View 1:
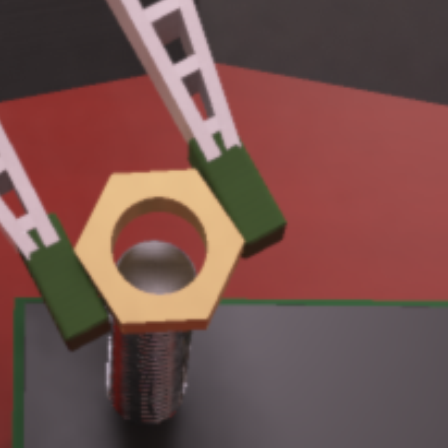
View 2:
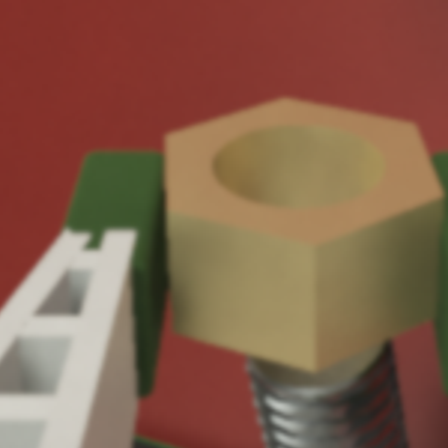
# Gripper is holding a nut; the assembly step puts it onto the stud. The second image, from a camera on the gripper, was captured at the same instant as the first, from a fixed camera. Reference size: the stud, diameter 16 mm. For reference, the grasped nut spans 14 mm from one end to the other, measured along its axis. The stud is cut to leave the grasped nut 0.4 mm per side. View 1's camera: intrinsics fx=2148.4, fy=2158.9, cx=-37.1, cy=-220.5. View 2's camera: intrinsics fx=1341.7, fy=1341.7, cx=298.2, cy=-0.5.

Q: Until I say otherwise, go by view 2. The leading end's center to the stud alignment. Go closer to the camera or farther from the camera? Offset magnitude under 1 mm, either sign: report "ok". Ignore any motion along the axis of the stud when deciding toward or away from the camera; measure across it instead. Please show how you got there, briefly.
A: View 2: leading end at (298, 283), stud at (316, 334)
View 1: leading end at (159, 258), stud at (155, 279)
Let g be the gap along the axis, d the offset away from view 2's camera, and s the offset to the right in view 2
s ≈ -0.8 mm
In view 2 it looks 5.3 mm out along the axis: 0.7 g + 0.71 d = 5.3
In view 1 it looks 3.7 mm out along the axis: 0.38 g - 0.7 d - 0.6 s = 3.7
Solving: g = 7.9 mm, d = -0.3 mm
Final answer: ok
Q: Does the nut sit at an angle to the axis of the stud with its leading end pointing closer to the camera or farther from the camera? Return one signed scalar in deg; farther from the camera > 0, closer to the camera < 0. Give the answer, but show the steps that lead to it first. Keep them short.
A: Leading end at (298, 283)
10 mm back along its center line: (298, 196)
If it were straight, that would be at (283, 207)
The difference has a component of 10.2 px farther from the camera
At about 6.61 px/mm, that's 10.2 / 6.61 = 1.5 mm
Its rear end leans asin(1.5 / 10) = 9° that way, so its leading end points closer to the camera
Final answer: -9
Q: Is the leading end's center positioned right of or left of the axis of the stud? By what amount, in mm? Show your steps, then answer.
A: Leading end at (298, 283), stud at (316, 334)
Gap along the axis ≈ 7.9 mm
Pushed straight on, it lands at (309, 338)
Its miss has a component of 7.5 px left
Scale that way ≈ 9.62 px/mm
Offset = 7.5 / 9.62 = 0.8 mm
Final answer: left, 0.8 mm
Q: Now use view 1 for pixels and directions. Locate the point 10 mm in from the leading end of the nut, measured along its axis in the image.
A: (159, 249)
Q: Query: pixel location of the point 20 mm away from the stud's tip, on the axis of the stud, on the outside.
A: (159, 235)
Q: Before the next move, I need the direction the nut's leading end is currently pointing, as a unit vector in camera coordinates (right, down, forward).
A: [0.09, 0.38, 0.92]
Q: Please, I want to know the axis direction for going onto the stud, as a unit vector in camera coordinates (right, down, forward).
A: [0.04, 0.57, 0.82]
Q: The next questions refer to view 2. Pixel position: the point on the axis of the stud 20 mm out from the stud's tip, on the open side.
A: (287, 187)
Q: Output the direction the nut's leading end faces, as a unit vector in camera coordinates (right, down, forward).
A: [0.00, 0.93, 0.37]
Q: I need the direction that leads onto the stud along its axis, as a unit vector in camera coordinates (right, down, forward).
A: [0.15, 0.84, 0.52]
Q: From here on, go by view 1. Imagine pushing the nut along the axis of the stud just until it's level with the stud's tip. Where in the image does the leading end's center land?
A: (158, 275)
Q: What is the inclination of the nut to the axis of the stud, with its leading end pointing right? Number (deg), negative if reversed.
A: 1
